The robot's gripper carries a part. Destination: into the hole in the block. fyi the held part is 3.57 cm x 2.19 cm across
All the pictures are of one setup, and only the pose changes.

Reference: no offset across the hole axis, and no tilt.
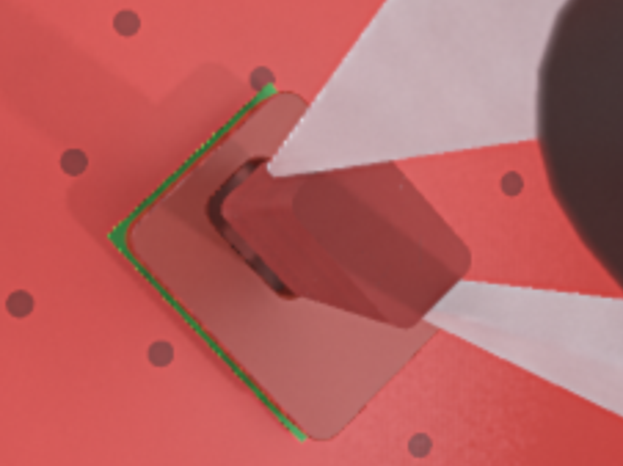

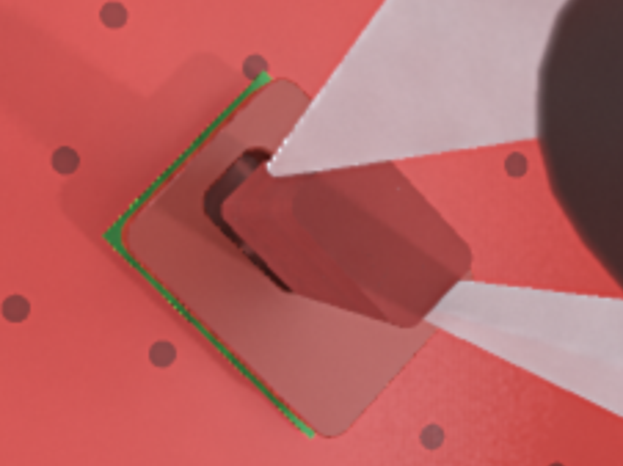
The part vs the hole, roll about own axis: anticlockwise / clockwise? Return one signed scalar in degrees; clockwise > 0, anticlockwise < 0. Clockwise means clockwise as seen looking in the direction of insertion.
1
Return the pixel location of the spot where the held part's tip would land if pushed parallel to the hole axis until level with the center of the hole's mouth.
(281, 228)

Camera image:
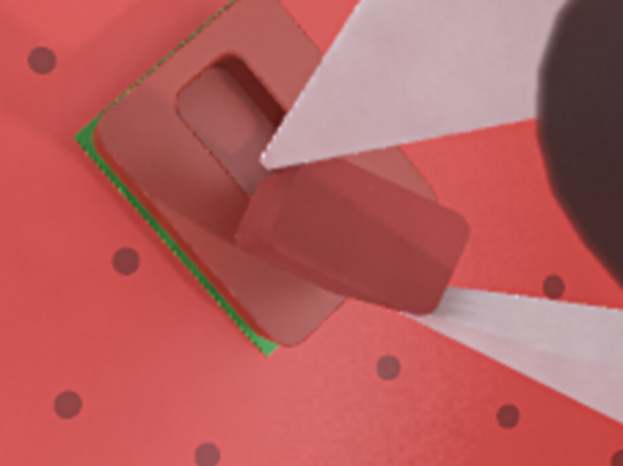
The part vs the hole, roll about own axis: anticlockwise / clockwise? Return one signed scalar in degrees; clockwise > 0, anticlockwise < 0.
-23
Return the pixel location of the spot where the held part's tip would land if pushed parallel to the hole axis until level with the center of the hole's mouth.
(294, 236)

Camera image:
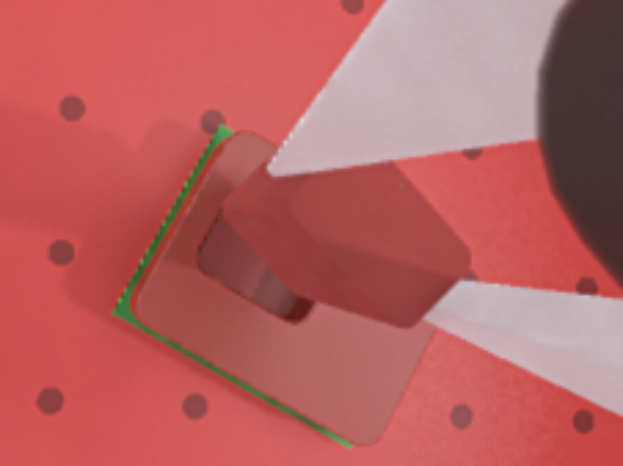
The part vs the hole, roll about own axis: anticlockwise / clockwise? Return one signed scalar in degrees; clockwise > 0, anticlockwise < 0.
16
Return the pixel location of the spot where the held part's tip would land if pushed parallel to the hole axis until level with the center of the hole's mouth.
(266, 231)

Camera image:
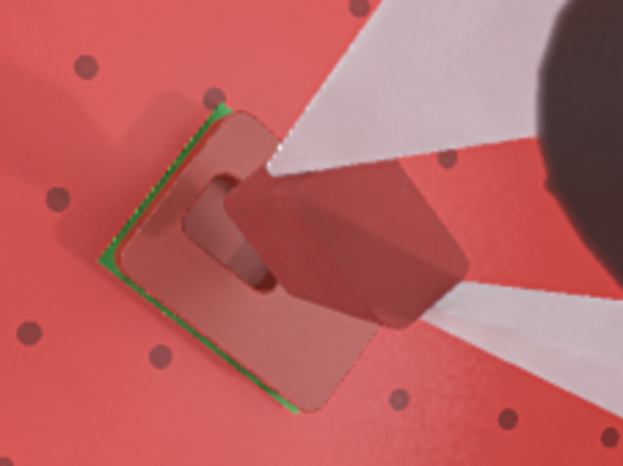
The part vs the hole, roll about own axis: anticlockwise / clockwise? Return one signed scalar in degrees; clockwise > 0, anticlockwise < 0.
14
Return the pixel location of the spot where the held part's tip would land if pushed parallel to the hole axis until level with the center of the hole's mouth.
(245, 226)

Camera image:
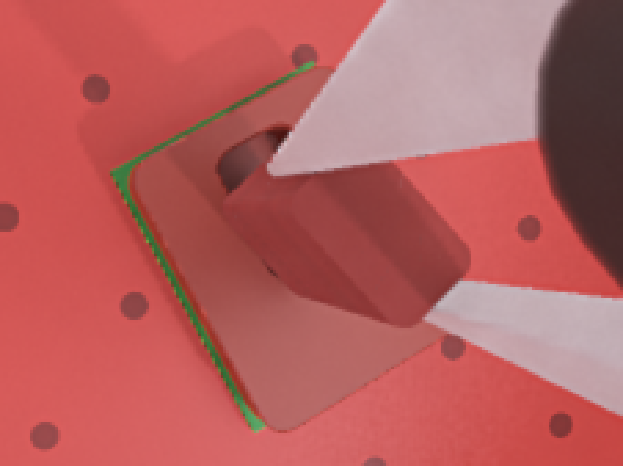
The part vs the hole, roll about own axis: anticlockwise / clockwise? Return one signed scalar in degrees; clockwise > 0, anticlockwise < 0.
-15
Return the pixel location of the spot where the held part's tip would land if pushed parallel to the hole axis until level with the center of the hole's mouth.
(284, 228)

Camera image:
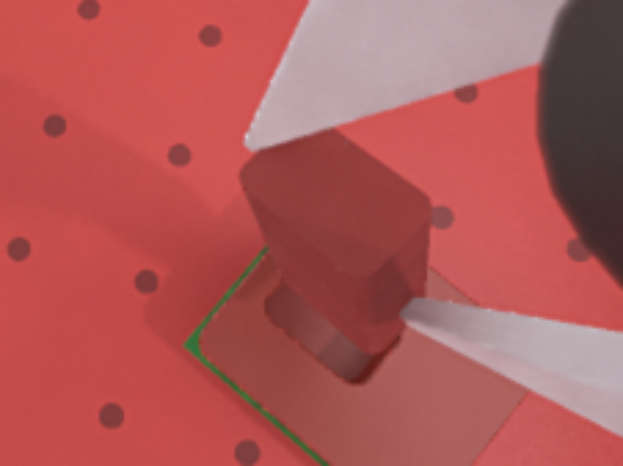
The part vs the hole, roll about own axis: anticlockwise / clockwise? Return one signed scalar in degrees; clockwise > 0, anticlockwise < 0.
6
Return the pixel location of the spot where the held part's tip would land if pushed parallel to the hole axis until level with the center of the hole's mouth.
(329, 294)

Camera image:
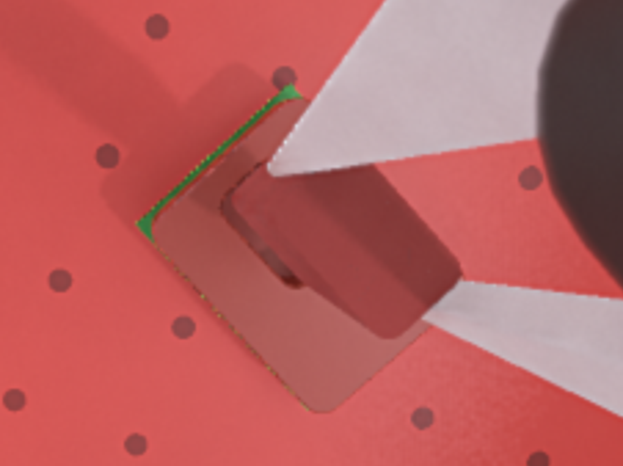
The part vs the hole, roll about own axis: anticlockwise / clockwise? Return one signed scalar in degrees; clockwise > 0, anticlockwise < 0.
0
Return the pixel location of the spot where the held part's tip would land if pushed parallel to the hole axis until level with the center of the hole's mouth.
(278, 208)
